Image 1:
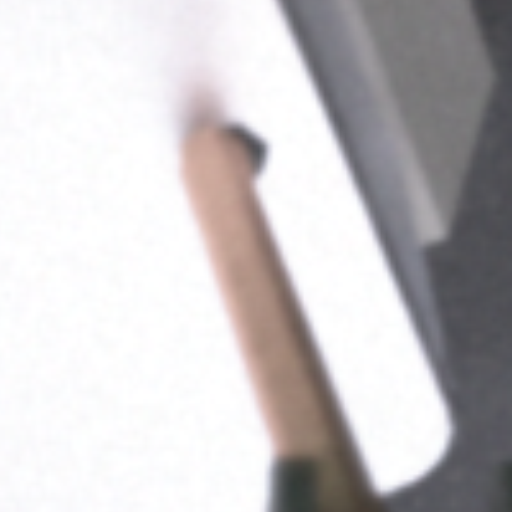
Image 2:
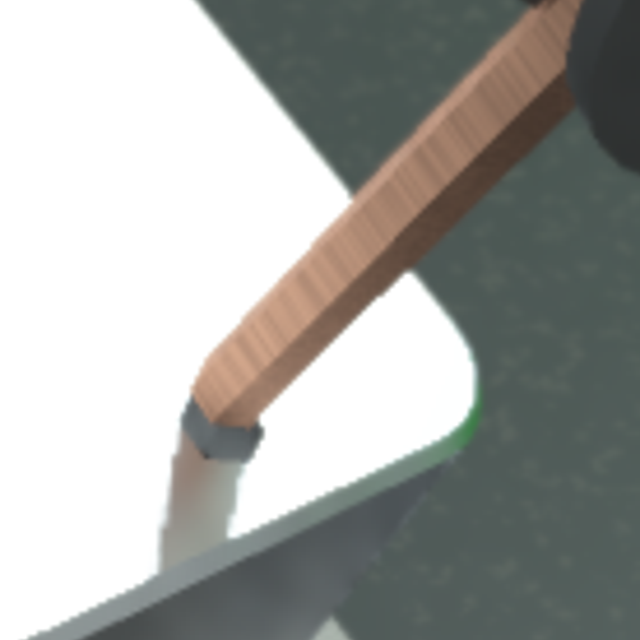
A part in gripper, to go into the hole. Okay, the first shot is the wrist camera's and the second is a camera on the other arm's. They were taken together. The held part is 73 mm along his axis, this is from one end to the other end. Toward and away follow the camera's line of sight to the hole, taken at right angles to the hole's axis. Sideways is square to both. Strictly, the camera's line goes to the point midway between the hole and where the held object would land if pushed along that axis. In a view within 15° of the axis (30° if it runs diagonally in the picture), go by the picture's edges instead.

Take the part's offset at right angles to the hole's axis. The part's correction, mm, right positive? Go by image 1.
2.0 mm
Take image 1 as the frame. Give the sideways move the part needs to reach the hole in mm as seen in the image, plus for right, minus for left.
+2.0 mm
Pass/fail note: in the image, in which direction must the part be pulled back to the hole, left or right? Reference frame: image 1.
Right
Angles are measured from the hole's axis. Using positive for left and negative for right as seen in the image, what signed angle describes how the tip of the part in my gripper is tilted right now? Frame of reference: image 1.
8°
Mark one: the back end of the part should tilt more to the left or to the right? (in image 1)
left
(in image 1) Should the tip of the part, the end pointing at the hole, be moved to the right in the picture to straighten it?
Yes
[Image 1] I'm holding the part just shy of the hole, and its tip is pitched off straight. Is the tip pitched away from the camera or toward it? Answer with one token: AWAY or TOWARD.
AWAY
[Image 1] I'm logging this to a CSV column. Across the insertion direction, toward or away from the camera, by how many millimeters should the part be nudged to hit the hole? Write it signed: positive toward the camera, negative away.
-0.7
